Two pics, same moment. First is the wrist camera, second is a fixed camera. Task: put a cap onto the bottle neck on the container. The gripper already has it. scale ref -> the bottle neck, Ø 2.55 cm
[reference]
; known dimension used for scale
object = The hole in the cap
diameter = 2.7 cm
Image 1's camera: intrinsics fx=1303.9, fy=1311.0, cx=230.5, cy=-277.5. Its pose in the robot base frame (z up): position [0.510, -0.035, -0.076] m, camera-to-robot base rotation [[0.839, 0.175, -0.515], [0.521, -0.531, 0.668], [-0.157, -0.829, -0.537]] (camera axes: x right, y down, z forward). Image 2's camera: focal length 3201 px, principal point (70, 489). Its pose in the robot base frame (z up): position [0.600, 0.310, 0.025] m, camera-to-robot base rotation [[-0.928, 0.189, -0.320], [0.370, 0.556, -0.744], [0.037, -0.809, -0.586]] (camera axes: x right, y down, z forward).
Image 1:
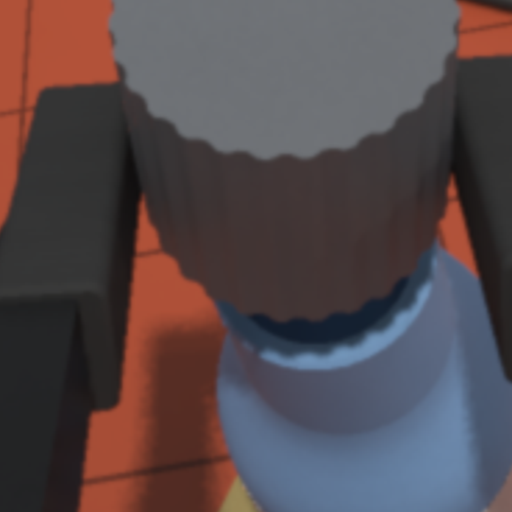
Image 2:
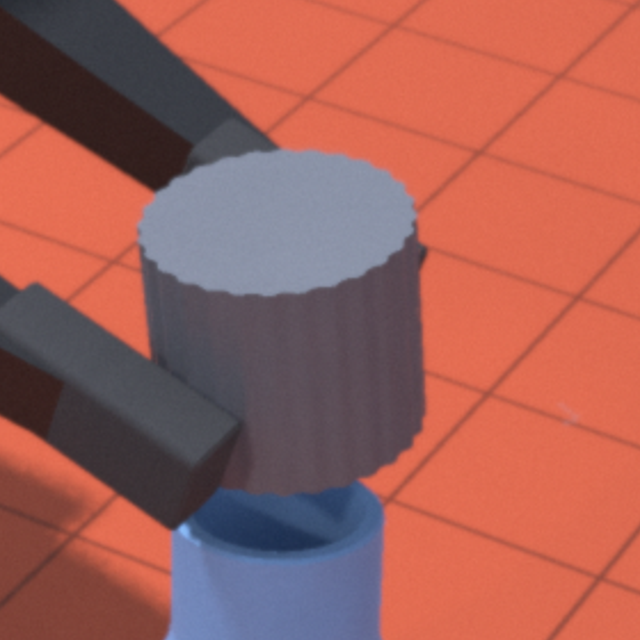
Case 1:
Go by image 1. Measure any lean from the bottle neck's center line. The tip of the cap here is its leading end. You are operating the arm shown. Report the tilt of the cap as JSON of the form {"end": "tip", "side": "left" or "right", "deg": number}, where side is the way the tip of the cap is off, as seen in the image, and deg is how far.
{"end": "tip", "side": "left", "deg": 8}

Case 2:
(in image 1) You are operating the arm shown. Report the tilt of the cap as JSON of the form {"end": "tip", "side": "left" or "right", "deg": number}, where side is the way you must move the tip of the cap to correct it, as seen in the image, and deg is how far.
{"end": "tip", "side": "right", "deg": 8}

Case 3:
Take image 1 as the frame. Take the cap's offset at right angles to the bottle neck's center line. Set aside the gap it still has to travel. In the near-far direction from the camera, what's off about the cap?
It's too far from the camera.

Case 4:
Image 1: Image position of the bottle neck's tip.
(319, 247)

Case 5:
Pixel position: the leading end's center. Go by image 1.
(295, 170)

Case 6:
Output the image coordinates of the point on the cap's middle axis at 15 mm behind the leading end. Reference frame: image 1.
(288, 82)

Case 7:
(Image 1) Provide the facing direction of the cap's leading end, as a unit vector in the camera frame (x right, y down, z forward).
[0.07, 0.77, 0.63]

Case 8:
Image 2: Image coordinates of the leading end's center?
(291, 416)

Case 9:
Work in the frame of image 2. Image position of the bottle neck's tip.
(278, 508)

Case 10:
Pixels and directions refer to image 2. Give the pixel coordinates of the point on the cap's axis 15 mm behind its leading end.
(283, 310)

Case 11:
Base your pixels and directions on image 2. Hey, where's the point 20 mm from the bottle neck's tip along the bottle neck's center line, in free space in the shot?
(281, 359)

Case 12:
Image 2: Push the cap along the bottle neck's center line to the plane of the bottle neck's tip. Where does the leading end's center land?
(289, 511)

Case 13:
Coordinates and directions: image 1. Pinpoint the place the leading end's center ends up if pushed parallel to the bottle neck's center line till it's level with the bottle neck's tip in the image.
(317, 234)

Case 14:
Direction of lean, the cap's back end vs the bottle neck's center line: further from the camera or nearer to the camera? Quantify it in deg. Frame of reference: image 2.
7° nearer

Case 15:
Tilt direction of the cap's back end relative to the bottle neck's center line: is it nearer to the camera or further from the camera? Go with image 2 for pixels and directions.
nearer
